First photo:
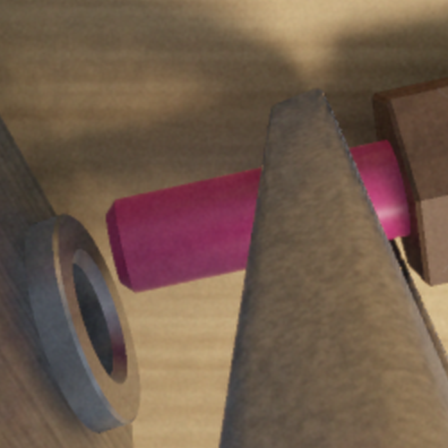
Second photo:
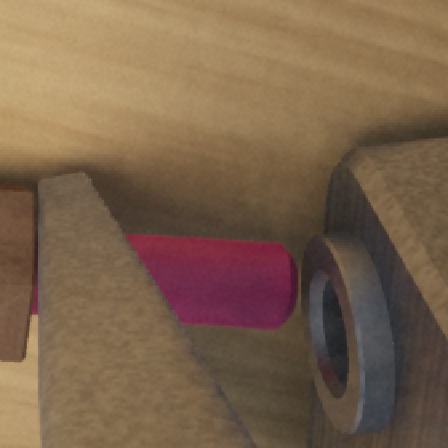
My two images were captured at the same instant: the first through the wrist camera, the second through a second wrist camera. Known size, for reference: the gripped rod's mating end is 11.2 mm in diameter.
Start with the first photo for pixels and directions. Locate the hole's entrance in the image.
[100, 316]
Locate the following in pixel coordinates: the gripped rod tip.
[113, 248]
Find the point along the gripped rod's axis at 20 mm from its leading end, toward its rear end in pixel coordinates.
[283, 212]
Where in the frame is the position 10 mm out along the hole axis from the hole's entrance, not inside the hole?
[185, 288]
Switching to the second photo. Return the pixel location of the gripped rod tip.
[287, 286]
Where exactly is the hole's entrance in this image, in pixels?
[327, 334]
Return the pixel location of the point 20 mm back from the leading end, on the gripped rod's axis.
[130, 277]
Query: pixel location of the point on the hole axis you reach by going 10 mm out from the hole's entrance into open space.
[243, 342]
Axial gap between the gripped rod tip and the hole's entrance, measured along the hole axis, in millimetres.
2 mm
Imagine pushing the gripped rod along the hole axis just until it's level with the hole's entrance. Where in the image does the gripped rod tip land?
[304, 285]
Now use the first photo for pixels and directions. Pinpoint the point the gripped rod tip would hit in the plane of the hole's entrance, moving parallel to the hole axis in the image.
[97, 254]
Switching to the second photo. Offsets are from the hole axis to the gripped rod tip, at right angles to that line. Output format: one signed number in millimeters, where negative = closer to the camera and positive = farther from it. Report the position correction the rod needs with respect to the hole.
-8
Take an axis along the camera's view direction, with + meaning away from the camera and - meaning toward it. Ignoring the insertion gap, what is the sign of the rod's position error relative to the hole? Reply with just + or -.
+
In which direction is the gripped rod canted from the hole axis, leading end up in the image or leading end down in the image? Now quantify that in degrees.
9.5° down
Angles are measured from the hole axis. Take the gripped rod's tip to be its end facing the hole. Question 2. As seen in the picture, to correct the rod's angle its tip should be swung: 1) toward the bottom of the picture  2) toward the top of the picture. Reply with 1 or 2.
2
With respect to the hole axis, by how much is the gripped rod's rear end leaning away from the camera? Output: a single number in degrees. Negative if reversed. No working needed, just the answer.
-4.9
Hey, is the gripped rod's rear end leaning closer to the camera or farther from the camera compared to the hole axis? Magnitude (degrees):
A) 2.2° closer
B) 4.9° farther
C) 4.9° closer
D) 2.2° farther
C
